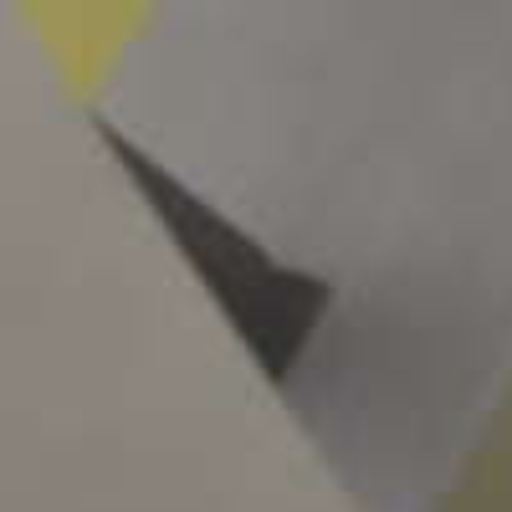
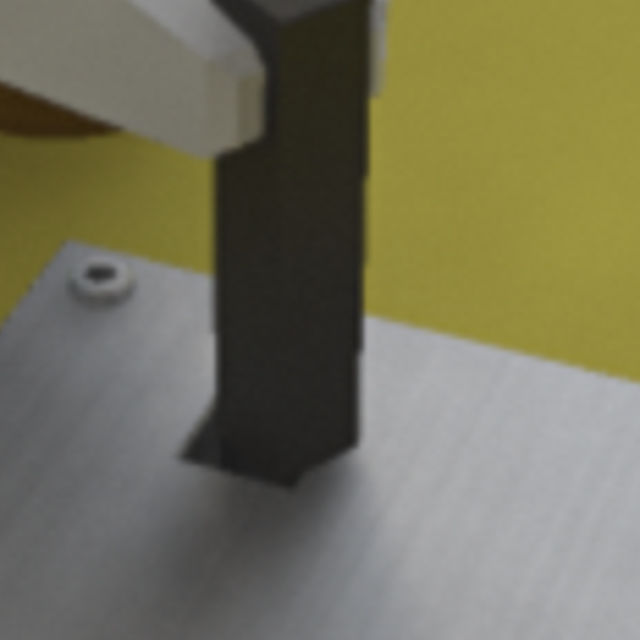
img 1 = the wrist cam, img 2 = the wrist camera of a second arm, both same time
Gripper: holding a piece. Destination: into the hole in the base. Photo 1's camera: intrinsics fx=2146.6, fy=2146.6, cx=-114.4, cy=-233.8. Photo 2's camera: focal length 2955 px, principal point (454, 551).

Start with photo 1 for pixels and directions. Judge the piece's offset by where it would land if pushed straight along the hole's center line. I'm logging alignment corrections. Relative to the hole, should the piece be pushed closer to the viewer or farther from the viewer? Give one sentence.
It should be pushed closer to the viewer.
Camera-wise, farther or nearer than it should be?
Farther
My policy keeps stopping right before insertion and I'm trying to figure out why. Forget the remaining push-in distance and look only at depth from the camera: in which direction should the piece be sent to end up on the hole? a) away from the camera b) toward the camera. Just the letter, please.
b
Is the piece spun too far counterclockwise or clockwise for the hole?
Clockwise
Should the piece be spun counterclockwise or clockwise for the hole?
Counterclockwise
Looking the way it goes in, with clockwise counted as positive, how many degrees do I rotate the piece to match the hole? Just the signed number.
-32.5
